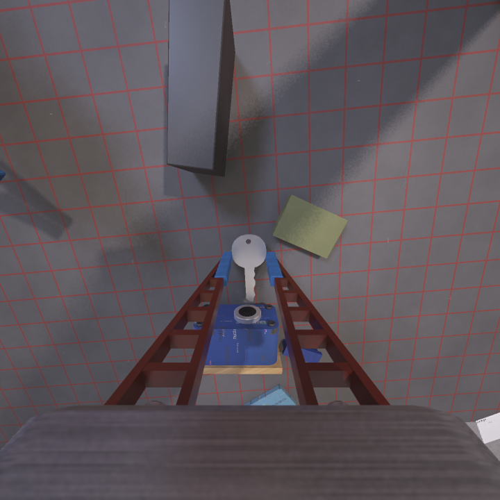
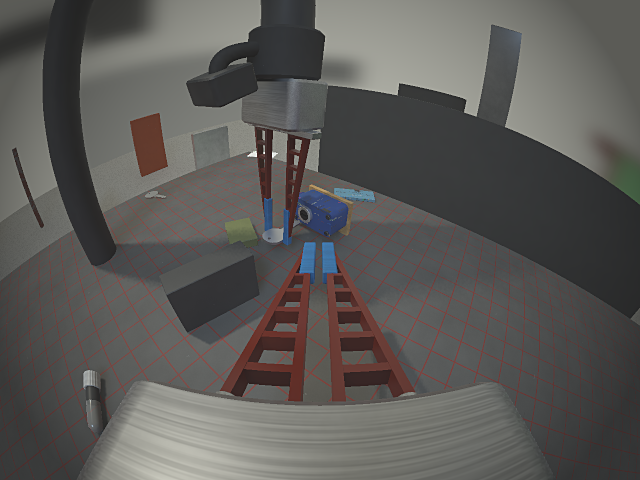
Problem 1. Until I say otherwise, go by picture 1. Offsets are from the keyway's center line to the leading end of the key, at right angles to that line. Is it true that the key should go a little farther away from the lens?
No

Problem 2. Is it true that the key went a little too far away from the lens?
Yes

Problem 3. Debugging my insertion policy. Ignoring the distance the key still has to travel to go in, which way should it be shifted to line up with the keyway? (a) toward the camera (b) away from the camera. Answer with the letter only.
a

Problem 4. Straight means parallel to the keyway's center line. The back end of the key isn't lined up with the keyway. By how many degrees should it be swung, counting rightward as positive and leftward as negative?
+3°

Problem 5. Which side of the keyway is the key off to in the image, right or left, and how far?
Right, 3.3 mm

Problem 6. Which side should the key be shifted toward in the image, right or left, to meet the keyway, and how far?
Left, 3.3 mm
